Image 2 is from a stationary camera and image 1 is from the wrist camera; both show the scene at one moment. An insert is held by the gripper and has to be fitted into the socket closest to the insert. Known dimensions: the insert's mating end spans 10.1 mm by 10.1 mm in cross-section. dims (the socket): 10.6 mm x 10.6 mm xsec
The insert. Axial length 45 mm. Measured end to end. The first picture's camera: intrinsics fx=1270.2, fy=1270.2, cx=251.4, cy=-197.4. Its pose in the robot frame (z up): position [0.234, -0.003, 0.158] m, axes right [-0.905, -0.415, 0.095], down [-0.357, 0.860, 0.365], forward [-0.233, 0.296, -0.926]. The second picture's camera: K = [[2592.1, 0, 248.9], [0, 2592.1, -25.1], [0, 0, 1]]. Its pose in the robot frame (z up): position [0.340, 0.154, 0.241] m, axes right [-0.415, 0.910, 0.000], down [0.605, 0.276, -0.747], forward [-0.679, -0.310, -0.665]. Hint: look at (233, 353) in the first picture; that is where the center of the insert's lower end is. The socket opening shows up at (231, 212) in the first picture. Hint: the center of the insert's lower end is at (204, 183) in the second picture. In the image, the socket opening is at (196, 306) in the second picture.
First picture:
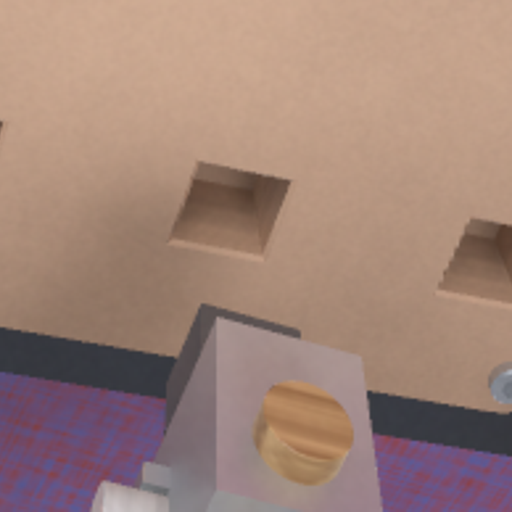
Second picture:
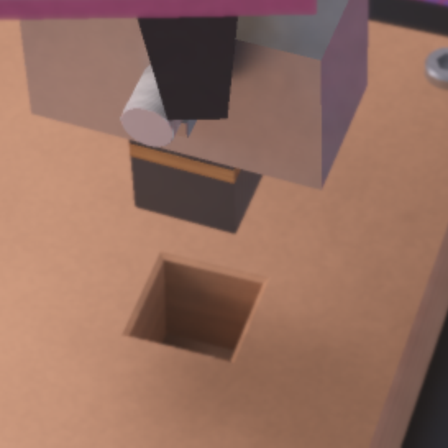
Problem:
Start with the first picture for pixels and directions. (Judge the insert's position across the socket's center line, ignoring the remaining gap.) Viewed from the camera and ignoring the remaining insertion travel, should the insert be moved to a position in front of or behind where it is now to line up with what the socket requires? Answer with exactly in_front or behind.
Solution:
in_front
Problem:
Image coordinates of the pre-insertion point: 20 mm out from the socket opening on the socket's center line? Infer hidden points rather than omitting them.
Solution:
(248, 351)
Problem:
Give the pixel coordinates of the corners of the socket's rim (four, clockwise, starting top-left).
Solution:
(200, 165), (292, 183), (262, 258), (172, 241)
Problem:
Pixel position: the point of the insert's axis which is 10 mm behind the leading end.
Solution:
(234, 437)
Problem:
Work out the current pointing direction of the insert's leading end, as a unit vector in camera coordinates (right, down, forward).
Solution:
[-0.02, -0.35, 0.94]
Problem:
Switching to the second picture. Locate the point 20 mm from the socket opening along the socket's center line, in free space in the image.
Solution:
(193, 165)
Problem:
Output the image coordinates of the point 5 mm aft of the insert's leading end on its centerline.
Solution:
(202, 149)
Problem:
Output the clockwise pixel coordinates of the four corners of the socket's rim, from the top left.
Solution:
(163, 256), (263, 280), (230, 357), (128, 332)
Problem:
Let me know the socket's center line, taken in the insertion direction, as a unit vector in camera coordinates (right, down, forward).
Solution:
[0.00, 0.75, 0.67]
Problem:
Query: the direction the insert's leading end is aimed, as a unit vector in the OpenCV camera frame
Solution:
[0.02, 0.70, 0.72]
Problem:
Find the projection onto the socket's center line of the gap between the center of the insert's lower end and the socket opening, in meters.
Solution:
0.019
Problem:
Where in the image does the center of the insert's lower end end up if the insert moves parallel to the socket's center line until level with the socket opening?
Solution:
(206, 316)
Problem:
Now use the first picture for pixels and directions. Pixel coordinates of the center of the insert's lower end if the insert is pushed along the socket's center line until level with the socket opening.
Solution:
(219, 221)
